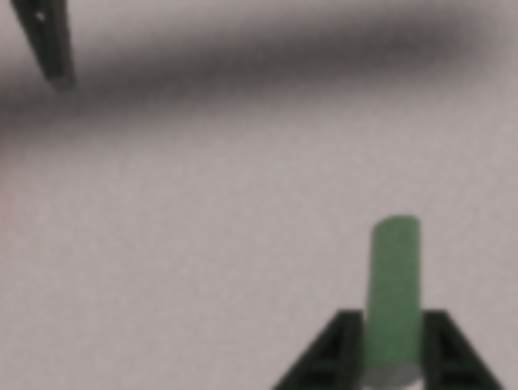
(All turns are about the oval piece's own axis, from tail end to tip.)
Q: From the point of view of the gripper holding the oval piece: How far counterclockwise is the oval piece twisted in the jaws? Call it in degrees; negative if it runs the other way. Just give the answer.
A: 15.5
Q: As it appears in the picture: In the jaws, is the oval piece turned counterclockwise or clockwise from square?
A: Counterclockwise
